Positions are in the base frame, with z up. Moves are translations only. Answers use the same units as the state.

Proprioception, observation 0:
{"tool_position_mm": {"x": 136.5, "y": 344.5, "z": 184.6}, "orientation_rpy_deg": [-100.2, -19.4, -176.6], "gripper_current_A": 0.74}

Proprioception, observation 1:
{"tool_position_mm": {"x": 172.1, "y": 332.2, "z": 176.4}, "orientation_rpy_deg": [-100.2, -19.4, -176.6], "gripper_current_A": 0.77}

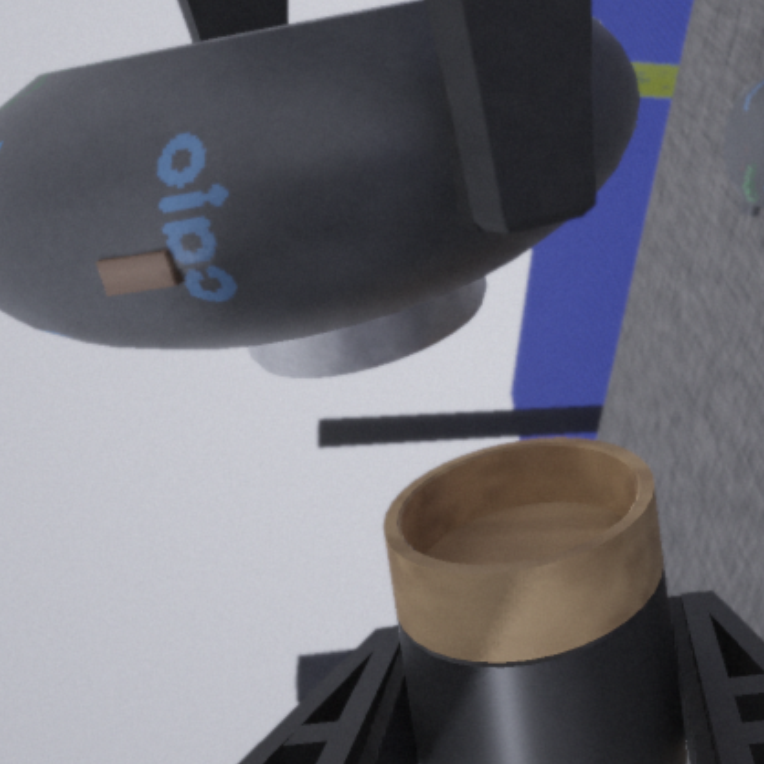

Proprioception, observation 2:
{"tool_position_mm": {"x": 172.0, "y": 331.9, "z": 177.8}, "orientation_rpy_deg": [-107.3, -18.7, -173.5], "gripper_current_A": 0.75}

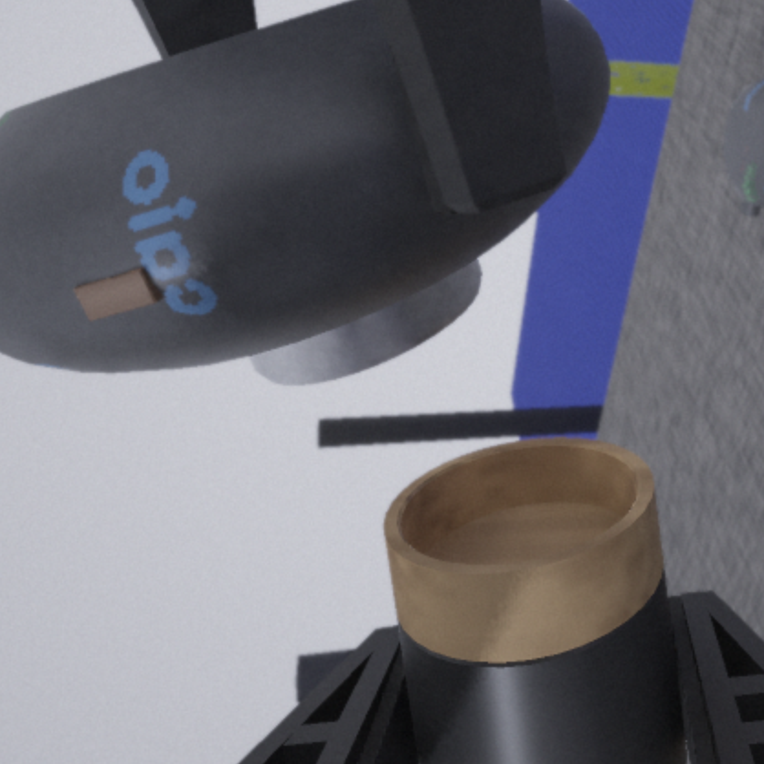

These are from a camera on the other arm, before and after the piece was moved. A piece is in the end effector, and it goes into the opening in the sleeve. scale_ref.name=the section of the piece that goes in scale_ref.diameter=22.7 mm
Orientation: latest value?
[-107.3, -18.7, -173.5]
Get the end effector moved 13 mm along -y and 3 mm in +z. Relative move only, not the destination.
{"x": 0.0, "y": -13.0, "z": 3.0}
